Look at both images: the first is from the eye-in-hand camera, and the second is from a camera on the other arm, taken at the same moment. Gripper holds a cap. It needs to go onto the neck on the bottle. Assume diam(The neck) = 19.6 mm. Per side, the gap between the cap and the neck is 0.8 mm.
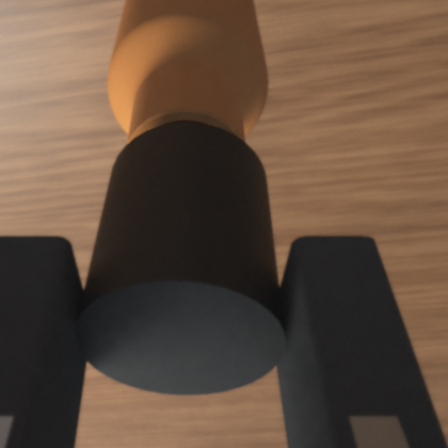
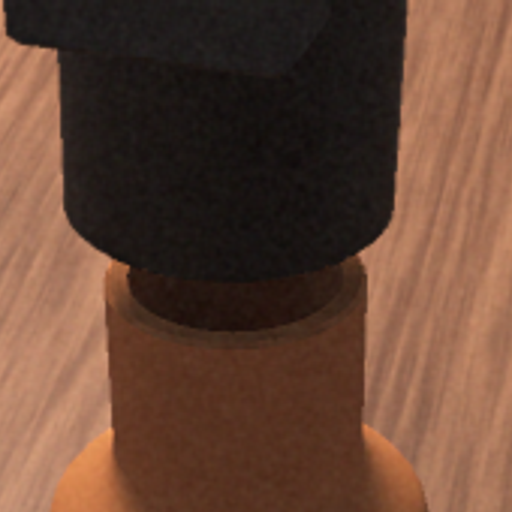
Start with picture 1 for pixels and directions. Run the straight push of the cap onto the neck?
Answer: Yes. It's lined up and straight, so push it straight on.
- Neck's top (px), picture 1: (185, 163)
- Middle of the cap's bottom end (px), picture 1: (188, 189)
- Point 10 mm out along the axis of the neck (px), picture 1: (185, 205)
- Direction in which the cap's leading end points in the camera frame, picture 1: [0.05, -0.74, 0.67]
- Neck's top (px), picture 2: (235, 274)
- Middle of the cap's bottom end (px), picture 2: (228, 203)
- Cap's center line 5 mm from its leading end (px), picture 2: (229, 138)
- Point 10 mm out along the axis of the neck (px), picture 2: (233, 150)
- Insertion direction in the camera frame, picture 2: [0.03, 0.75, 0.66]
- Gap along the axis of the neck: 0.60 cm
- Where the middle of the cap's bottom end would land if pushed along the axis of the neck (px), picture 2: (229, 277)
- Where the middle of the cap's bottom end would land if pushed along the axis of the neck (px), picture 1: (188, 164)
